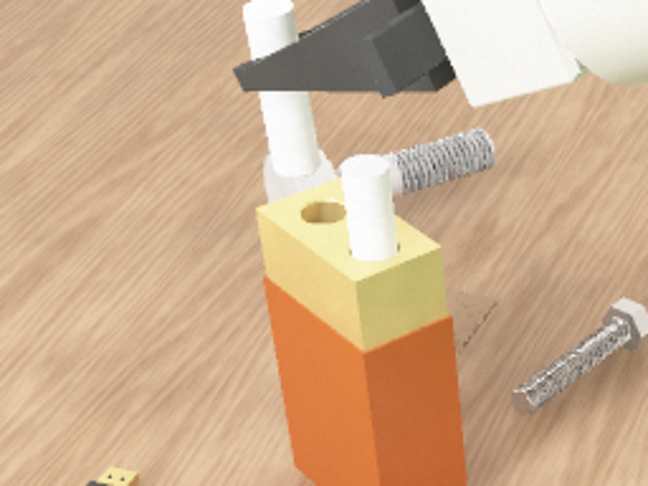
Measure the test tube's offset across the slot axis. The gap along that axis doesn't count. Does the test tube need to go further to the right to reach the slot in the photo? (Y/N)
Y

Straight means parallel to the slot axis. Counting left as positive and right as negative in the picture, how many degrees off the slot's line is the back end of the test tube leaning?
2°

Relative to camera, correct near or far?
Far
